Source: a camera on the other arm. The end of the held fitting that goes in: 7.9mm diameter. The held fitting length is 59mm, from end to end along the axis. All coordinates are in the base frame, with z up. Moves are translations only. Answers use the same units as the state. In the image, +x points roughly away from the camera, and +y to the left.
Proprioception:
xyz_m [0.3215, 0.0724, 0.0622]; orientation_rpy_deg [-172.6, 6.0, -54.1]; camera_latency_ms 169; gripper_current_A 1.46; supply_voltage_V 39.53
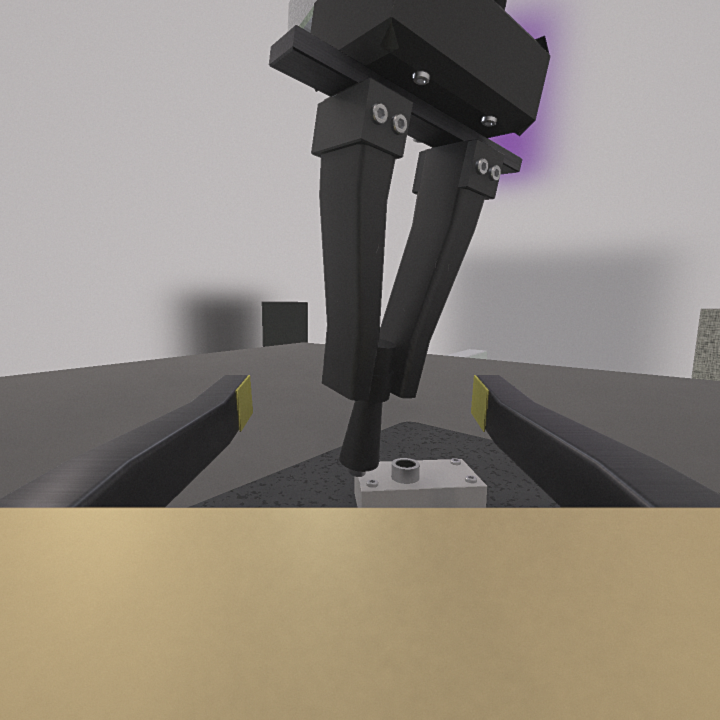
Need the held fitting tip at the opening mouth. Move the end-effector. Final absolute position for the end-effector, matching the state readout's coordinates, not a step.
[0.3331, 0.0495, 0.0613]
